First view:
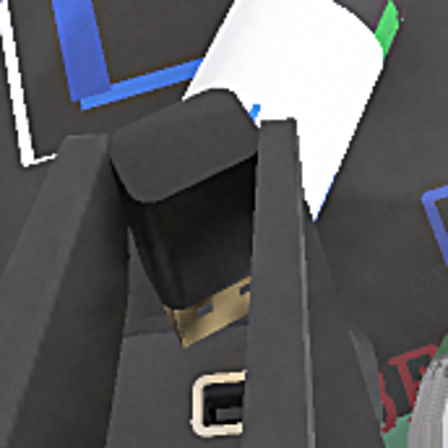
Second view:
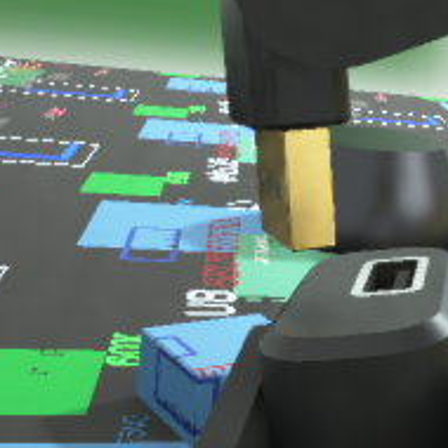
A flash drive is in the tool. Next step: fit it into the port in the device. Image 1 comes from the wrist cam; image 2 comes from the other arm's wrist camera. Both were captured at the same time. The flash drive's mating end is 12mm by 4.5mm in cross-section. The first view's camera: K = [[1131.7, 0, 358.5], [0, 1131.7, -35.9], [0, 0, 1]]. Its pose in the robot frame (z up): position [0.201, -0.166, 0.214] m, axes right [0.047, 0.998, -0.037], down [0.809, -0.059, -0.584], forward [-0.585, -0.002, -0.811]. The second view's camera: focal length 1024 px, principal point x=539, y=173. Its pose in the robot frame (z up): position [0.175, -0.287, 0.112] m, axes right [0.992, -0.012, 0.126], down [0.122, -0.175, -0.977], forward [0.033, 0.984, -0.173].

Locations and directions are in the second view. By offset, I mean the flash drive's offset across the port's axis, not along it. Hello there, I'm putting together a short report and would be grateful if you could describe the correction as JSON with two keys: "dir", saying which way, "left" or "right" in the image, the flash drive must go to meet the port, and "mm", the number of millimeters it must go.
{"dir": "right", "mm": 9.2}
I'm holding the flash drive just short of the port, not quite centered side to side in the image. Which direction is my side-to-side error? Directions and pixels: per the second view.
Leftward.
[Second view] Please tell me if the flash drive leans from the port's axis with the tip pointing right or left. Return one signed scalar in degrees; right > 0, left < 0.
-2
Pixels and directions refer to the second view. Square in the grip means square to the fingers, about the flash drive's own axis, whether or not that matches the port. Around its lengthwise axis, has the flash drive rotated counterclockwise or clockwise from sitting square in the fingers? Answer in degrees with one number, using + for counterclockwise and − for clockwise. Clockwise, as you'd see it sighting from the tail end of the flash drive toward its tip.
26
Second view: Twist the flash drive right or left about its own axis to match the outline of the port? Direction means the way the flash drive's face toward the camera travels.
Left
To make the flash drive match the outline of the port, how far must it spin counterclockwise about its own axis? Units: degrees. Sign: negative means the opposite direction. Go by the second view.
-26
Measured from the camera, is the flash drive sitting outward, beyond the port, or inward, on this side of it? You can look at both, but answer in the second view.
Inward
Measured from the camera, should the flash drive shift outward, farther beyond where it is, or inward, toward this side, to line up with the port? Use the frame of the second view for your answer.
Outward
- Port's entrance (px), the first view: x=257, y=400
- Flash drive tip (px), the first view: x=223, y=308
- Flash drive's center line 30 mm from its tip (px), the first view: x=188, y=157
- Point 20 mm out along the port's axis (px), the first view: x=238, y=308
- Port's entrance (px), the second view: x=391, y=275
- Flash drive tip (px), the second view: x=297, y=238
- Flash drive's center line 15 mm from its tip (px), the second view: x=286, y=92
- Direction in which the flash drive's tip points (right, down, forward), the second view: [0.03, 0.99, 0.16]
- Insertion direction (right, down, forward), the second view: [0.07, 0.98, 0.16]
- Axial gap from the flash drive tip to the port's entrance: 5.6 mm
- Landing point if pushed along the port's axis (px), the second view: x=303, y=291
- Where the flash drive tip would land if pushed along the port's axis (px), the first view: x=228, y=332
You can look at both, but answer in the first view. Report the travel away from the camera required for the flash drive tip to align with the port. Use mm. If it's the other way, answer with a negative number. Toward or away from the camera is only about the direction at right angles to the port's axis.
-9.3
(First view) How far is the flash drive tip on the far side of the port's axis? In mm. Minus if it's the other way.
9.3
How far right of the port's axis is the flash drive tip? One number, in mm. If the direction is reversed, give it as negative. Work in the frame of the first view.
-1.7
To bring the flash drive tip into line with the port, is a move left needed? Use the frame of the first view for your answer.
No
